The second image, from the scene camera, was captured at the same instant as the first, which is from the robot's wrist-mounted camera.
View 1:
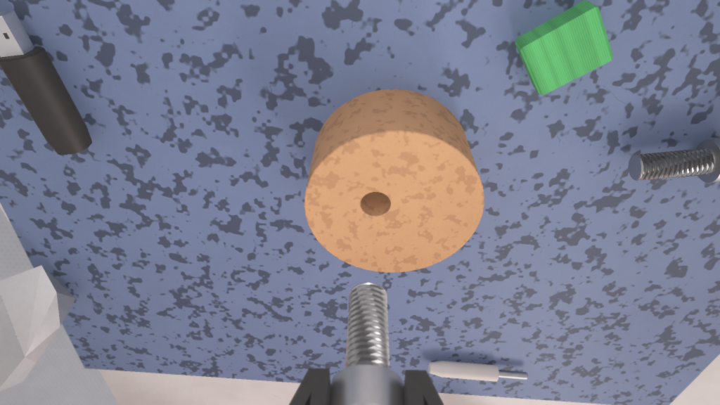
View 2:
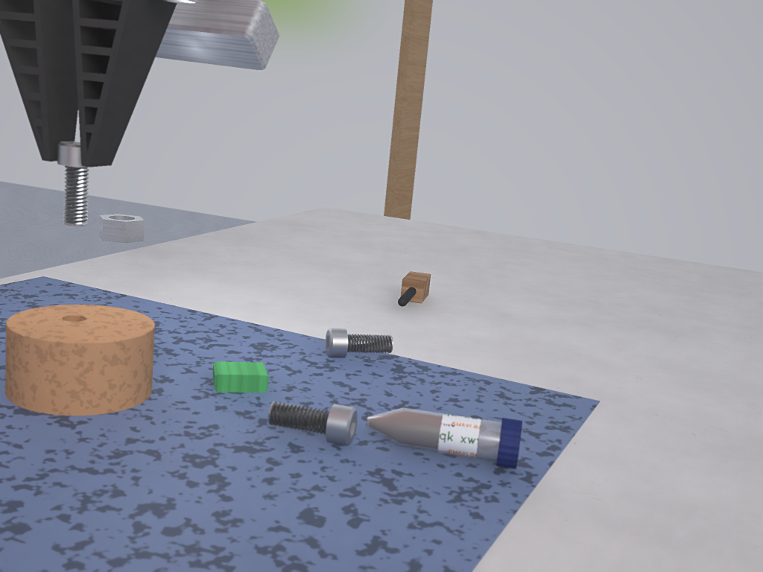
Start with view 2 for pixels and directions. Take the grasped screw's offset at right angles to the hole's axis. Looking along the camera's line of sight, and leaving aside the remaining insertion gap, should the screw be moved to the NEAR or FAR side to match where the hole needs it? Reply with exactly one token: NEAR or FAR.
NEAR

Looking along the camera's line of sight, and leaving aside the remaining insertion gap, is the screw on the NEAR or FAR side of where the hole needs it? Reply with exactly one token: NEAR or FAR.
FAR

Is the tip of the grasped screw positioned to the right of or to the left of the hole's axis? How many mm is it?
0 mm
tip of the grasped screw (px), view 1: (368, 294)
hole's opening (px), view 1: (375, 204)
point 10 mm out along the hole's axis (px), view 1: (375, 223)
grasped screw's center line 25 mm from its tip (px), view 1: (367, 384)
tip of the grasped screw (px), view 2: (75, 224)
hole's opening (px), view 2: (74, 318)
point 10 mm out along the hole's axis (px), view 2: (74, 296)
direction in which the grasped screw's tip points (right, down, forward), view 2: [-0.10, 0.97, 0.21]
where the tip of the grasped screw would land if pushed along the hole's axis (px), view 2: (73, 316)
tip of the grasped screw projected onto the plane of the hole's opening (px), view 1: (369, 199)

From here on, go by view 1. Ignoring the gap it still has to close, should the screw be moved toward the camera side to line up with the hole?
No

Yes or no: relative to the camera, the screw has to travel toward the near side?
No
